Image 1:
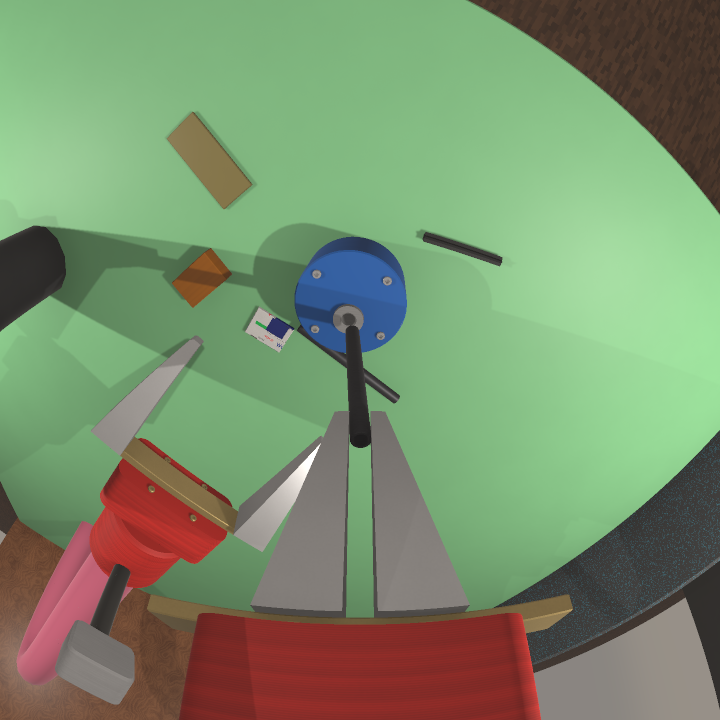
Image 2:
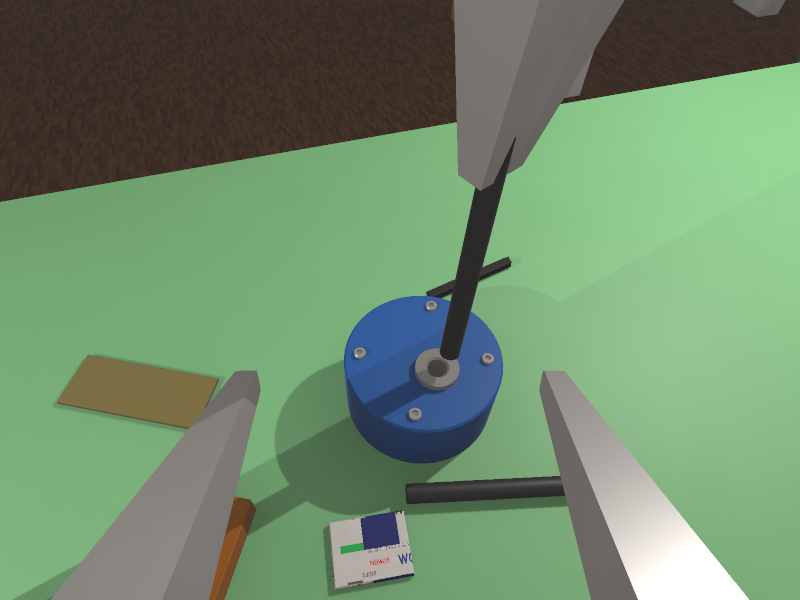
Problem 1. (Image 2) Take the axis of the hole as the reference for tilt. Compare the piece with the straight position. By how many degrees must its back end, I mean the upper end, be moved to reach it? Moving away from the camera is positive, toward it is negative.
-7°

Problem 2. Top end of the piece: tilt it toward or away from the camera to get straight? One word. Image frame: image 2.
toward

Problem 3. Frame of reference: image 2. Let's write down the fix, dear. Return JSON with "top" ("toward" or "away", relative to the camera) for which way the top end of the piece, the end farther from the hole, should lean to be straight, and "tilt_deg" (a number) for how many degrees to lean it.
{"top": "toward", "tilt_deg": 7}

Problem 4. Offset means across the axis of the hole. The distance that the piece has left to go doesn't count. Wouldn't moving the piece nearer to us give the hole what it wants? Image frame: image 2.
Yes

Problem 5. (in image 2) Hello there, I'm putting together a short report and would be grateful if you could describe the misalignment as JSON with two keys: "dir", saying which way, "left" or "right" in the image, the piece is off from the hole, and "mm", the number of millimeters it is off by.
{"dir": "right", "mm": 4.4}

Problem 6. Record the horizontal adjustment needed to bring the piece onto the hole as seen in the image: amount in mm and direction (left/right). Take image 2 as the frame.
4.4 mm left

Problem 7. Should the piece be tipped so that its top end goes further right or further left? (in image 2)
left

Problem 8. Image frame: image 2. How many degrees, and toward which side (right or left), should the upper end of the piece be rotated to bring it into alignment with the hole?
2° to the left
